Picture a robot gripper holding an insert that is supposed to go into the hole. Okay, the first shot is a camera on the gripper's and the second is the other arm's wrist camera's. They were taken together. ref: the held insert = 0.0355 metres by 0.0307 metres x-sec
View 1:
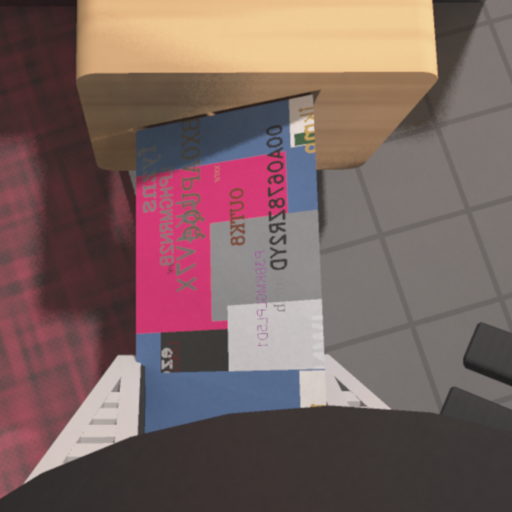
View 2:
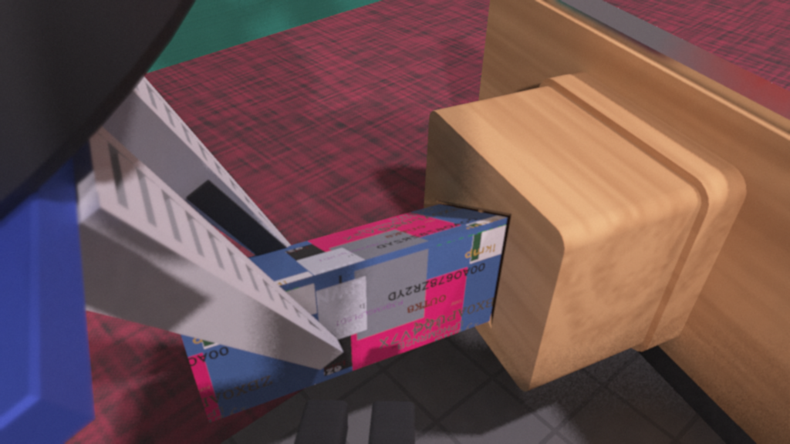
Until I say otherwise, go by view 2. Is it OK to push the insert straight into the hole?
Yes. It's lined up and straight, so guide it straight in.
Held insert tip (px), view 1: x=241, y=130
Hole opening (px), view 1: x=241, y=129
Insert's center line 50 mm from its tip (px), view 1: x=248, y=392
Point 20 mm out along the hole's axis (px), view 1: x=244, y=230
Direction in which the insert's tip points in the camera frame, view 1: [-0.01, -0.98, 0.18]
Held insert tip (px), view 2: x=476, y=248
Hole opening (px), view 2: x=476, y=247
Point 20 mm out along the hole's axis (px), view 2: x=407, y=269
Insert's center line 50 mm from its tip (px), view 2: x=290, y=306
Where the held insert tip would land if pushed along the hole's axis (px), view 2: x=477, y=247
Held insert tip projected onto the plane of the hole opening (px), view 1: x=241, y=129
